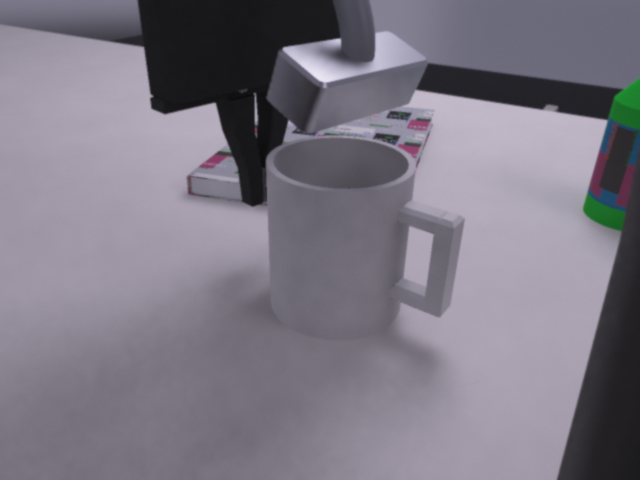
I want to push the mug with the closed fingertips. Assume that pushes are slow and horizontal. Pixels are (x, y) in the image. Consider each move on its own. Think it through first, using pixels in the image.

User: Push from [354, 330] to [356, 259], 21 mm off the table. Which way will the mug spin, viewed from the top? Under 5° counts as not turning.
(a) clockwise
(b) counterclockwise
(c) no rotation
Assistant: Center of mass: [347, 247]
Looking along the push, its line passes 6 mm right of the center of mass.
Pushing on the right turns it counterclockwise.
Answer: b

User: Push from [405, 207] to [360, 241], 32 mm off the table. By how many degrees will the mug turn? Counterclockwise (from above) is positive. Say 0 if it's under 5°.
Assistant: Center of mass: [347, 247]
Looking along the push, its line passes 1 mm right of the center of mass.
That leaves almost no lever to turn it.
Answer: 0
